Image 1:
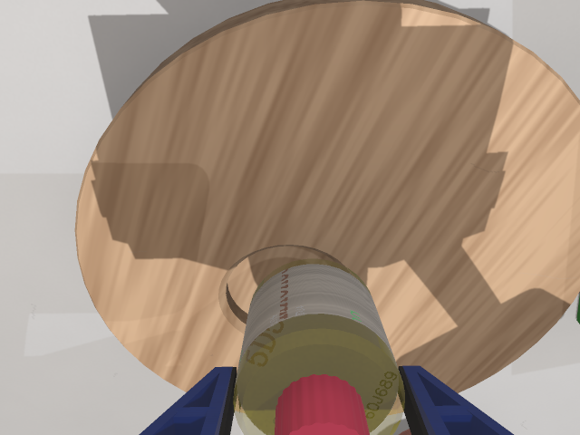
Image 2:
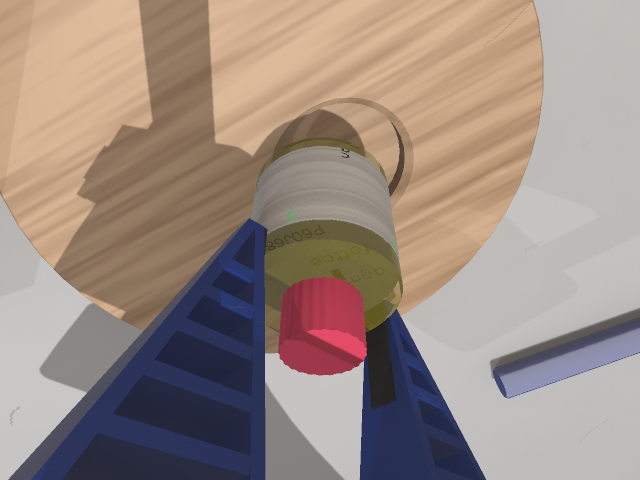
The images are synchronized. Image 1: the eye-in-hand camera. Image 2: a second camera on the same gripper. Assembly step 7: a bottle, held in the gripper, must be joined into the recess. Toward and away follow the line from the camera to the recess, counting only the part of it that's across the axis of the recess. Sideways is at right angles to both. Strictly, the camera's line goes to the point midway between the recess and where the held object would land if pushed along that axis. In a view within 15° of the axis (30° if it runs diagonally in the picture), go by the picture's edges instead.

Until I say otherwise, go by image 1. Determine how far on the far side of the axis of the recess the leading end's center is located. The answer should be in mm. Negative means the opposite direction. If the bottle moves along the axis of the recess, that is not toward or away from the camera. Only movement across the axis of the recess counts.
-4.6
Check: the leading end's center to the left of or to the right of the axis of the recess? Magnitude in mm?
6.6 mm right
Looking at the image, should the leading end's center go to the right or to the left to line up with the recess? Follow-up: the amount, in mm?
6.6 mm left
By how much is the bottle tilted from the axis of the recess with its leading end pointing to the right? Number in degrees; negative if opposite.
1
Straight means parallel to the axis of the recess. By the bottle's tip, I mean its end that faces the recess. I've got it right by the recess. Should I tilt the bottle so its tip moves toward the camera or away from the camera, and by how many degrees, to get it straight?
Tip toward the camera, 17°
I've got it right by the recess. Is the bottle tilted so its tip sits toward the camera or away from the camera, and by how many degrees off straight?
Tip away from the camera, 17°
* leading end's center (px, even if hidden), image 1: (311, 312)
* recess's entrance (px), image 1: (287, 299)
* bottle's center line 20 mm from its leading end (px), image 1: (315, 357)
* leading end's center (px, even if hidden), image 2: (321, 187)
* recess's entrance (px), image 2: (343, 170)
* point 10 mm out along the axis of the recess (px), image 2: (351, 186)
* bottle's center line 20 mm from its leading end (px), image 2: (322, 243)
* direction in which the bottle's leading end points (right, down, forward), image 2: [0.00, -0.72, 0.69]
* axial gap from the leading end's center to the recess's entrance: 10.3 mm
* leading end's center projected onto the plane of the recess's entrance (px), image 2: (315, 171)
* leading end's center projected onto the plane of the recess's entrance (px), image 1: (309, 286)
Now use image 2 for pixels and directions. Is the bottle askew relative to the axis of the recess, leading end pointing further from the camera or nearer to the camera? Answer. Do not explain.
nearer
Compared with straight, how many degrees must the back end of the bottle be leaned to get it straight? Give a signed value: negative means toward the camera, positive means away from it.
-9°
